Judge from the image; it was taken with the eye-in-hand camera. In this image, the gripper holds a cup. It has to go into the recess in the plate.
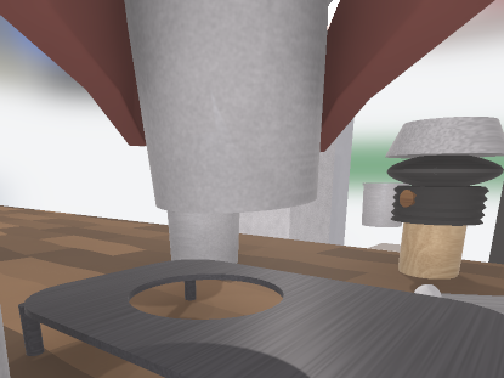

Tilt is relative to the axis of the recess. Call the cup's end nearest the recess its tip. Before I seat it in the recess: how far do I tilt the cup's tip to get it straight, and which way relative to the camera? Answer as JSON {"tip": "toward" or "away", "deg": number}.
{"tip": "toward", "deg": 4.3}
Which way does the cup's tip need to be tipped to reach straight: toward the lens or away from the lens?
Toward the lens, by 4.3°.
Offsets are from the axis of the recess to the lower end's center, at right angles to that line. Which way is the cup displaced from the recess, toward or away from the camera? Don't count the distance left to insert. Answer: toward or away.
toward
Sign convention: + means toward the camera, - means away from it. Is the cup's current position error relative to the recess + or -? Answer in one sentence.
The error is +.
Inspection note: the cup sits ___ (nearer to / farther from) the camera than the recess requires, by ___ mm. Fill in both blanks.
Nearer to, 10 mm
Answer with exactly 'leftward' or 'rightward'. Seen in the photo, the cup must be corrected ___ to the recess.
leftward
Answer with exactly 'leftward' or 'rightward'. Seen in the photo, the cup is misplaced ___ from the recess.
rightward
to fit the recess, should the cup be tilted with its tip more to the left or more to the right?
left
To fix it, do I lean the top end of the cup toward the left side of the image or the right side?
Right side
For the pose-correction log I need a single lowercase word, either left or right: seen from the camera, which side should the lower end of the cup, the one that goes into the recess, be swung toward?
left
